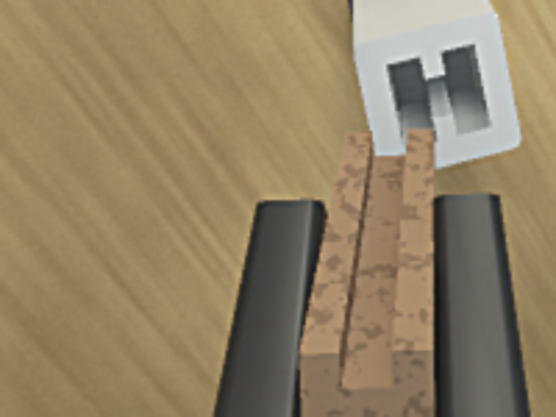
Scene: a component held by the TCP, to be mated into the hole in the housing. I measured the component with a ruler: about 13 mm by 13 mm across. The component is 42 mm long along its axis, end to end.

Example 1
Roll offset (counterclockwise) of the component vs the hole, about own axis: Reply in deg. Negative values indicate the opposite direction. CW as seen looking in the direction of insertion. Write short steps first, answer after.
Across its tip, its midline runs from [347, 172] to [435, 169]
Matched to the hole, that would run from [348, 179] to [434, 163]
So it's rolled about 10° clockwise
Answer: -10
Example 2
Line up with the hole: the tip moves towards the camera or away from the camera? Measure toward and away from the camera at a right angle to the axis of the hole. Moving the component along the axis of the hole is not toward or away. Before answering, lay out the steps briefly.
Tip at [391, 171], hole at [439, 96]
Gap along the axis ≈ 11.6 mm
Pushed straight in, it lands at [387, 133]
Its miss has a component of 24.8 px away from the camera
Scale that way ≈ 5.8 px/mm
Offset = 24.8 / 5.8 = 4.3 mm
Answer: towards
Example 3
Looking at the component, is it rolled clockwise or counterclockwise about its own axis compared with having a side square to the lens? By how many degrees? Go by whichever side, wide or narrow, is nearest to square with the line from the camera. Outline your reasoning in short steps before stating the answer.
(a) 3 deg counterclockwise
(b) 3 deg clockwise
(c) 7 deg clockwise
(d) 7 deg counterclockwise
Across its tip, its midline runs from [347, 172] to [435, 169]
Square to the camera, that would run from [347, 167] to [434, 174]
So it's rolled about 7° counterclockwise
Answer: d
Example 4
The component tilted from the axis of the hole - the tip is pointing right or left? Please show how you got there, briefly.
Tip at [391, 171]
30 mm back along its center line: [376, 322]
If it were straight, that would be at [406, 312]
The difference has a component of 31.2 px left
At about 8.98 px/mm, that's 31.2 / 8.98 = 3.5 mm
Its rear end leans asin(3.5 / 30) = 7° that way, so its tip points right
Answer: right
